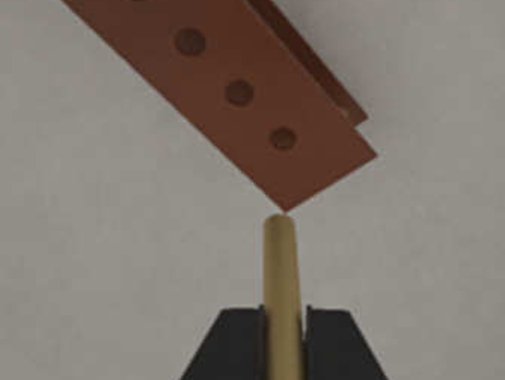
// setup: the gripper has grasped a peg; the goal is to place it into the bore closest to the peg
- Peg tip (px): (279, 226)
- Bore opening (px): (283, 138)
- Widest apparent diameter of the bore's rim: 28 px
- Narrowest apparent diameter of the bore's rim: 24 px
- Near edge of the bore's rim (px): (283, 126)
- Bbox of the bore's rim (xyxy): [268, 126, 297, 150]
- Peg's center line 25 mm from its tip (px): (284, 348)
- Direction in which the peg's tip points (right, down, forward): [-0.04, -0.56, 0.83]
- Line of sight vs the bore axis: 32.6 degrees
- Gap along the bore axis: 26.7 mm
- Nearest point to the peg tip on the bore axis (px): (282, 223)
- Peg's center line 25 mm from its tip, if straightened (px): (277, 350)
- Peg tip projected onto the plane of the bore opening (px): (280, 141)
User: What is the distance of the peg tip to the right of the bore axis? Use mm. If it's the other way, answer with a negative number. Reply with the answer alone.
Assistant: -0.6
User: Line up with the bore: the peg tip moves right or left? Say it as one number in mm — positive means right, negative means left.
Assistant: 0.6
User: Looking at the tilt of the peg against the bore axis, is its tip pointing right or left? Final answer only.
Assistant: Left
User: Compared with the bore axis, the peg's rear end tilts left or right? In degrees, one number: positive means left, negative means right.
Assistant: -2.0
